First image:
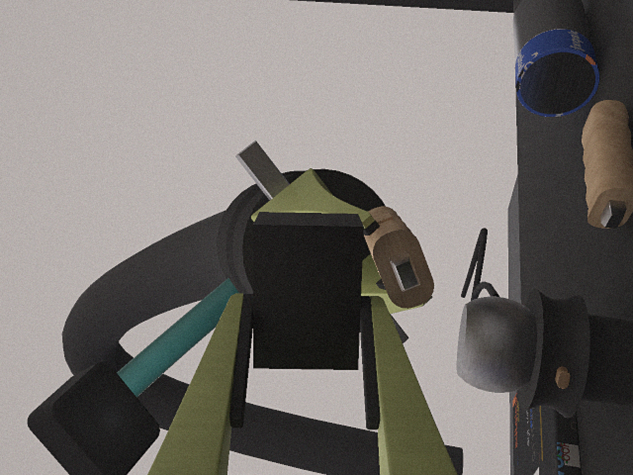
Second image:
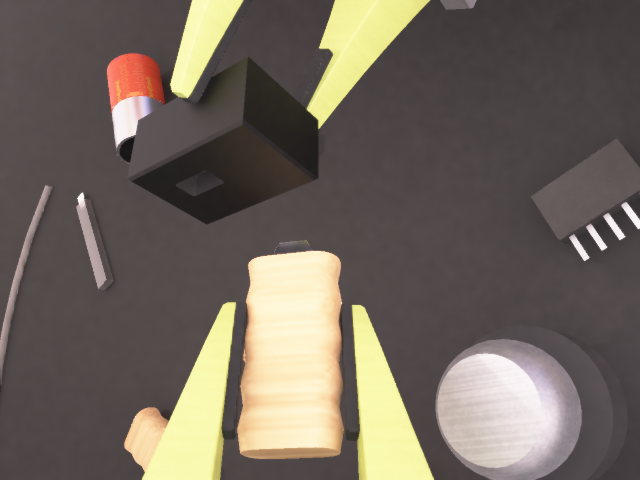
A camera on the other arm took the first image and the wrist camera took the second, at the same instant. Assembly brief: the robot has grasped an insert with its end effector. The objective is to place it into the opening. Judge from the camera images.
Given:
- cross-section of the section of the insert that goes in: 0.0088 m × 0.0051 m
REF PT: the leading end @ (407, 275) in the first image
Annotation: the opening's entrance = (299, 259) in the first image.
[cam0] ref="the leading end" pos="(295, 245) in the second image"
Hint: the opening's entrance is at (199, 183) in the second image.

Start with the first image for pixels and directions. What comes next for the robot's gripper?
Twist the insert 23° anticlockwise, as seen from its tail end. Shift the insert 24.1 mm to the left and 11.9 mm toward the viewer. Then push it straight in.

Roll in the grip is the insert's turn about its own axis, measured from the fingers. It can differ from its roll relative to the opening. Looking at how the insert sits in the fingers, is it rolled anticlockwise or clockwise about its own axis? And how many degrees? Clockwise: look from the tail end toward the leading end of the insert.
anticlockwise, 15°
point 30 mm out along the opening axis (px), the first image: (301, 233)
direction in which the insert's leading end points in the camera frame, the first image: [0.01, 0.21, -0.98]
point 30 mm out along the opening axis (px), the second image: (183, 319)
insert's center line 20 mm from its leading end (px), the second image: (293, 327)
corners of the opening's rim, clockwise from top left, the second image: (174, 184), (205, 169), (225, 182), (193, 196)
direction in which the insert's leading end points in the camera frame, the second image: [0.00, -0.88, 0.48]
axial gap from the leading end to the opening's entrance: 4.2 mm
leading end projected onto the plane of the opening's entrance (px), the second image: (295, 229)
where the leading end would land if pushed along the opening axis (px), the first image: (409, 280)
